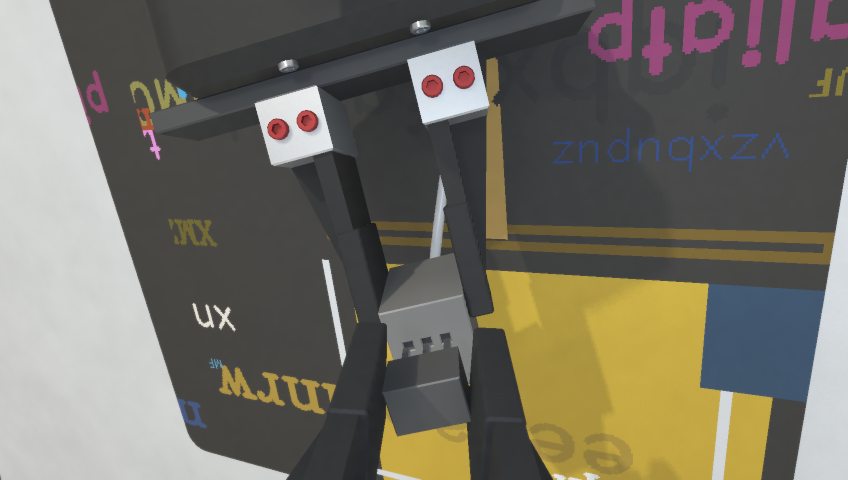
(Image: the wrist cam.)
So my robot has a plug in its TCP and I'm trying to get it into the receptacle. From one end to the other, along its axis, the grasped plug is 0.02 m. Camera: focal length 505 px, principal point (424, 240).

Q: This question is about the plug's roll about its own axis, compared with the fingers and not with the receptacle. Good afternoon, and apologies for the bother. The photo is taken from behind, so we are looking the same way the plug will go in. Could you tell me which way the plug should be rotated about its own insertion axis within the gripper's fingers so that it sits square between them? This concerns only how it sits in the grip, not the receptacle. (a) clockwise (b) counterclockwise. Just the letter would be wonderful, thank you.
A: a
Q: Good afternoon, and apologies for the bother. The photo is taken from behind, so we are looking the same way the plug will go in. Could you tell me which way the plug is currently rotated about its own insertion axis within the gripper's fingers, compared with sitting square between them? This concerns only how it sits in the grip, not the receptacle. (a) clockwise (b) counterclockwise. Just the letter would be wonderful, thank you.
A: b
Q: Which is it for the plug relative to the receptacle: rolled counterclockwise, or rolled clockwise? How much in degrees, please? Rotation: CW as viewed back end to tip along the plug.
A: 0 degrees
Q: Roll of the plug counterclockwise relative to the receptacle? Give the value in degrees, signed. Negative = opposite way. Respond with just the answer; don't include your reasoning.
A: 0
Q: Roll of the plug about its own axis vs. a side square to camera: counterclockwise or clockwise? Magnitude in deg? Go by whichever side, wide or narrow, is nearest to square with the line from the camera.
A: 17 degrees counterclockwise
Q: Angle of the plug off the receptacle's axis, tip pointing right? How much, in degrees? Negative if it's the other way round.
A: 0
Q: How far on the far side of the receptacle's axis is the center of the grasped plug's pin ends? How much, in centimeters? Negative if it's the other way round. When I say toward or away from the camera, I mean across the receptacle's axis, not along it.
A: -0.53
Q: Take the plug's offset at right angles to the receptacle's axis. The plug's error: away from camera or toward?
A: Toward the camera.
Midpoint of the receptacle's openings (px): (429, 350)
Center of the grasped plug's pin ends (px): (429, 354)
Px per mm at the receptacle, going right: 3.8
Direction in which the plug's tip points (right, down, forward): [0.03, -0.32, 0.95]
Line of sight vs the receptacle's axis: 31 degrees
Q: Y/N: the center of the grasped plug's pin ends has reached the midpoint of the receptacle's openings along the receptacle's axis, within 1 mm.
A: No
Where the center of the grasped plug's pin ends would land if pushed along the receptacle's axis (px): (430, 332)
